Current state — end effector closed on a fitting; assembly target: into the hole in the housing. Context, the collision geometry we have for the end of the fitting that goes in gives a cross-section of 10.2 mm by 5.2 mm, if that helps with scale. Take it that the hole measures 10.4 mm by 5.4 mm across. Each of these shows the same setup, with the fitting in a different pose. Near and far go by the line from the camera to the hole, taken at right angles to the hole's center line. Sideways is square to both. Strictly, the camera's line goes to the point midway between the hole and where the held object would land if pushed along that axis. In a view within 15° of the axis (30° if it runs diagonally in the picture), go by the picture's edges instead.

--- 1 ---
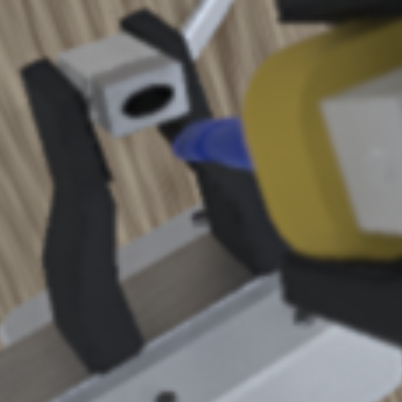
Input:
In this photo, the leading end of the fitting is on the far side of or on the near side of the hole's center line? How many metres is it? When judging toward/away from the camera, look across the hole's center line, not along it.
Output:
Near side, 0.0073 m
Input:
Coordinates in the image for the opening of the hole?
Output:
(148, 100)
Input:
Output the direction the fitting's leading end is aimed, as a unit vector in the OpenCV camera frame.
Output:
[-0.50, 0.01, 0.86]

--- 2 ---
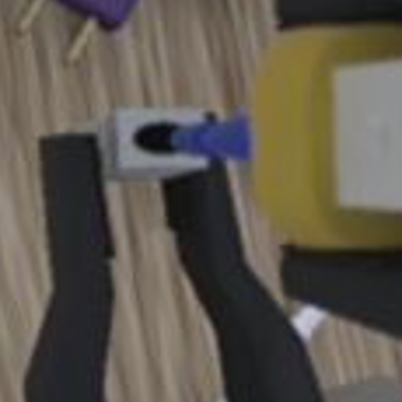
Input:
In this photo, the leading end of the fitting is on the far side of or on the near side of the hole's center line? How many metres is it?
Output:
Near side, 0.0007 m
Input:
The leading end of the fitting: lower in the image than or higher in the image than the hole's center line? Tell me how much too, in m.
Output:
Lower, 0.0018 m
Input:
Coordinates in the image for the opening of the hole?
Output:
(163, 138)
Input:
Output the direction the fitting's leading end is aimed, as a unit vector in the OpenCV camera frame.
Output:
[-0.50, 0.01, 0.86]

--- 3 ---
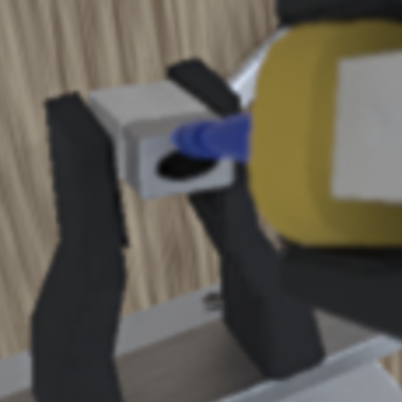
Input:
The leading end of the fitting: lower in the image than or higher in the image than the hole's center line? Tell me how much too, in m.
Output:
Higher, 0.0036 m
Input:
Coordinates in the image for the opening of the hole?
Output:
(188, 163)
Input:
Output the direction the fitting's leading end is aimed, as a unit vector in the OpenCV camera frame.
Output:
[-0.50, 0.01, 0.86]
